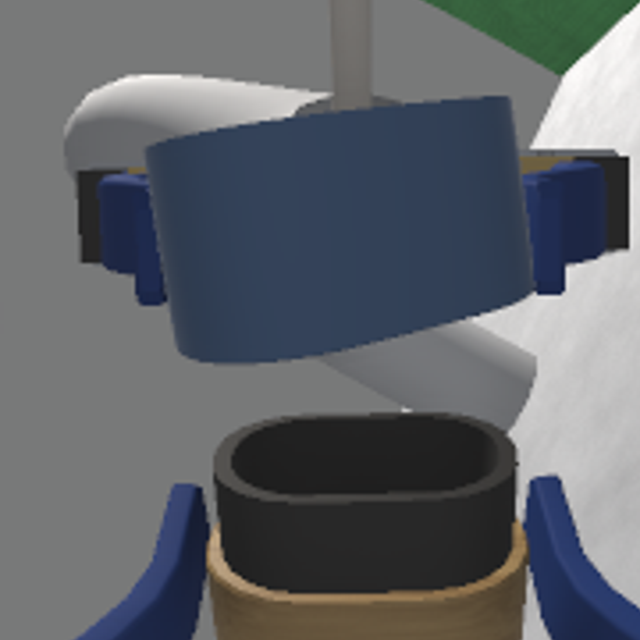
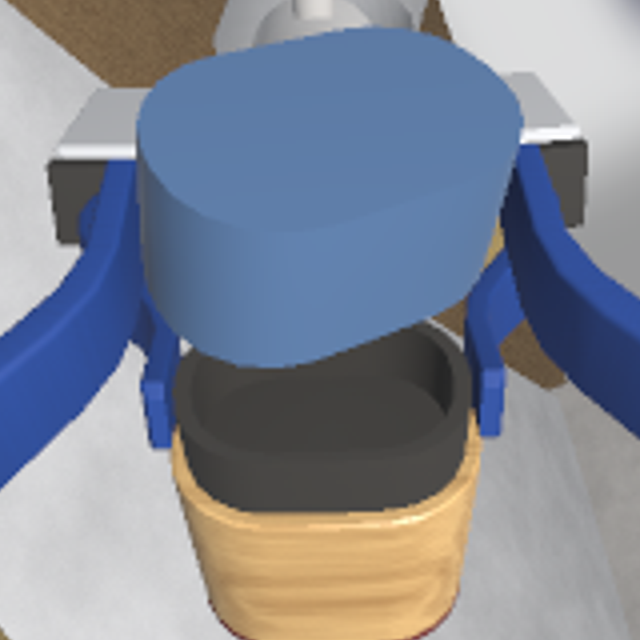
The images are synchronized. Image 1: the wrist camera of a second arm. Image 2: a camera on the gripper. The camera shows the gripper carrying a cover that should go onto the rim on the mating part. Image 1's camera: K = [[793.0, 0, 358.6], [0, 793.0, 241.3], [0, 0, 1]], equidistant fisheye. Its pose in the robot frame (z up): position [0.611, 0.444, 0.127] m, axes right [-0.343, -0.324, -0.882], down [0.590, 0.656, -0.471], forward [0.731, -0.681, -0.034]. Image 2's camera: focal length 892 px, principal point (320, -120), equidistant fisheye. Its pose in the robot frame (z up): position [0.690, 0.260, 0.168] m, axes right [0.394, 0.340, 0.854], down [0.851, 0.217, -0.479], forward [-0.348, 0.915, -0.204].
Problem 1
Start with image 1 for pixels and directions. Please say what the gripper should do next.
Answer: Swing the cover's back end 7° right and 5° toward the camera, pivoting on its leading end. Turn it 26° clockwise, as seen from its back end. Shift the cover 5.5 mm away from the camera. Then guide it straight on.
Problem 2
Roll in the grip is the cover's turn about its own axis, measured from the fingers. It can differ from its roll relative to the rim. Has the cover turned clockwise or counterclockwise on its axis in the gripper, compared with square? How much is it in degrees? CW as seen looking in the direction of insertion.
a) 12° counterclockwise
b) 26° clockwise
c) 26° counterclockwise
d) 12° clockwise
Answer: c
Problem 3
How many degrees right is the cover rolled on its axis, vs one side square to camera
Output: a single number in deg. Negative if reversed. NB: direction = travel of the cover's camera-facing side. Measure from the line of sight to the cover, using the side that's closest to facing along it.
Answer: 25
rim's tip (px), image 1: (365, 452)
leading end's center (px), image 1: (359, 315)
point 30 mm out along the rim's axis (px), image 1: (360, 255)
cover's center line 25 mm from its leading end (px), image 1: (331, 128)
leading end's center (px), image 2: (318, 253)
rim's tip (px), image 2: (322, 383)
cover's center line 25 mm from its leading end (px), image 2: (336, 119)
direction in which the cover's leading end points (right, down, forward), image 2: [-0.09, 0.91, 0.40]
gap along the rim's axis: 23.0 mm
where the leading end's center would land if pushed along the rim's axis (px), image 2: (323, 357)
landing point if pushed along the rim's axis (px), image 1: (363, 469)
